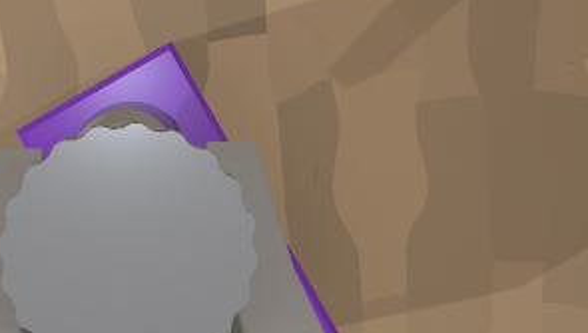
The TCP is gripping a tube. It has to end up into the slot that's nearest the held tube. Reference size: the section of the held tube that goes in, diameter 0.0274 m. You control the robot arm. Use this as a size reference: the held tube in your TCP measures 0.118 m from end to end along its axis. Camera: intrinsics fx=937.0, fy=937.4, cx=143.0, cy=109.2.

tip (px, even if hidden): [124, 162]
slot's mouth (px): [131, 159]
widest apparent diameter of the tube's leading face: 96 px
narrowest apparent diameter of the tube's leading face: 94 px
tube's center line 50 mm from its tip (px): [125, 186]
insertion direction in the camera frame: [-0.02, -0.05, 1.00]
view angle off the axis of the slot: 6°
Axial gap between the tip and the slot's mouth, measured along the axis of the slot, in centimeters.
Unclear when looking along the axis: roughly 0.30 to 2.90 cm. A side view would help.
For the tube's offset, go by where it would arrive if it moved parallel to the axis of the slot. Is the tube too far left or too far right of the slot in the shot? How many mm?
Left, 1.8 mm
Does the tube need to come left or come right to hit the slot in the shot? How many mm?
Right, 1.8 mm
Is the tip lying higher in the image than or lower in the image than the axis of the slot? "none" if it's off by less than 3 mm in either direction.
none
